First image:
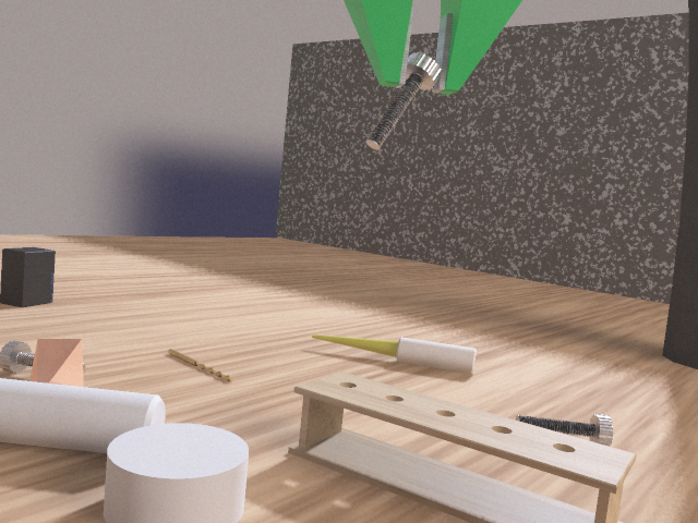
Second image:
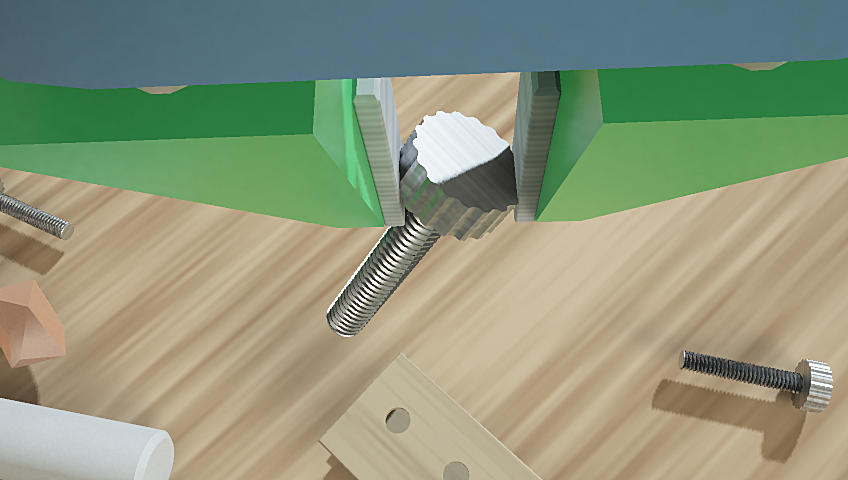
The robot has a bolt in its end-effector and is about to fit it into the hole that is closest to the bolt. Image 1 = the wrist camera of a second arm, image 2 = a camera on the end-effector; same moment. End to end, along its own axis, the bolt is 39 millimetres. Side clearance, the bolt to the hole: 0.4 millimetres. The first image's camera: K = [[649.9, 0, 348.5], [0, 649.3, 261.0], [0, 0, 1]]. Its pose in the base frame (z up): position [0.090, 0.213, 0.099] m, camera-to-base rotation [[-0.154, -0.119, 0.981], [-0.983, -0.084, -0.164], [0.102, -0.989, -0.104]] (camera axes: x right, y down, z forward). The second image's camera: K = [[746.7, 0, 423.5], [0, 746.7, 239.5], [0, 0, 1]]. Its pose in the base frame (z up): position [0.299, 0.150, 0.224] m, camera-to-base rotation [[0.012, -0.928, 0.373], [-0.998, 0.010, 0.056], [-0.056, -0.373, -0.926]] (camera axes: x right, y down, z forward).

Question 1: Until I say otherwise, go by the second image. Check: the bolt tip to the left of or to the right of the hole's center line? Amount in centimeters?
0.00 cm
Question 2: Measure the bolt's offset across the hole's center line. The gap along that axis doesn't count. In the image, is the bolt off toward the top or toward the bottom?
Top
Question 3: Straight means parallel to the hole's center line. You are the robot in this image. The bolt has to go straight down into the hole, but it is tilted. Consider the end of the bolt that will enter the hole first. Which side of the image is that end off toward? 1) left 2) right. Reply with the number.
1
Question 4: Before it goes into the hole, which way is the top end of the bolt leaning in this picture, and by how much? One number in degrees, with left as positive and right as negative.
-29°
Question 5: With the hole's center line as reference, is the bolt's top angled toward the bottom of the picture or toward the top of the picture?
Up
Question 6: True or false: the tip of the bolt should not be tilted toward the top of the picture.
False
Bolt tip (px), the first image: [372, 145]
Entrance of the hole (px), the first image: [347, 384]
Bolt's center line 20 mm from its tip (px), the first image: [400, 103]
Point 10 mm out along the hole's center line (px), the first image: [350, 359]
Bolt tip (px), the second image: [343, 320]
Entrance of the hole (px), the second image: [397, 420]
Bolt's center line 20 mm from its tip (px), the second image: [400, 249]
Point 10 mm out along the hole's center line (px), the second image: [394, 414]
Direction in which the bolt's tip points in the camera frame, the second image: [-0.44, 0.54, 0.72]
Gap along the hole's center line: 9.11 cm
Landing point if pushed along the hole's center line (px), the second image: [397, 415]
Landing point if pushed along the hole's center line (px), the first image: [347, 383]
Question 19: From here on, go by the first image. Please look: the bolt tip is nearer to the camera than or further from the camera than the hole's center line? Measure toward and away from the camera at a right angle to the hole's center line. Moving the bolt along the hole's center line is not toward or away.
Further
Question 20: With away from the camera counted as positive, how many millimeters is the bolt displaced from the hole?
1.2 mm
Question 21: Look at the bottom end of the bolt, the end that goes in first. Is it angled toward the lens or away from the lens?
toward
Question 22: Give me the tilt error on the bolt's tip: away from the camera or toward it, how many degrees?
Toward the camera, 21°
